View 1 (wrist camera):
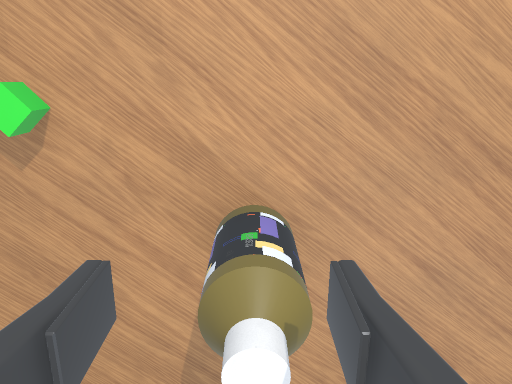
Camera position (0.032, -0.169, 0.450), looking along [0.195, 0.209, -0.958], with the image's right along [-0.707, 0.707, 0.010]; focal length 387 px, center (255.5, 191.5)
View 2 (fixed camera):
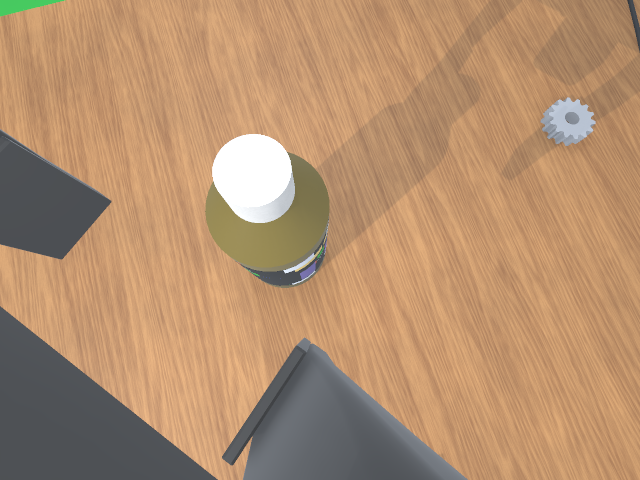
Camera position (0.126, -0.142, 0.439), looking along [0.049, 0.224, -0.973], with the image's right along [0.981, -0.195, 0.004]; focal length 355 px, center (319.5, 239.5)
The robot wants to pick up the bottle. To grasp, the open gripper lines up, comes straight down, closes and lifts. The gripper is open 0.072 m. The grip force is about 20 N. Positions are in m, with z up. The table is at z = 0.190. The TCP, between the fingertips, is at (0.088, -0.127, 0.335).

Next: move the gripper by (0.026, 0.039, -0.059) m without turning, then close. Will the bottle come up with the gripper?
Yes
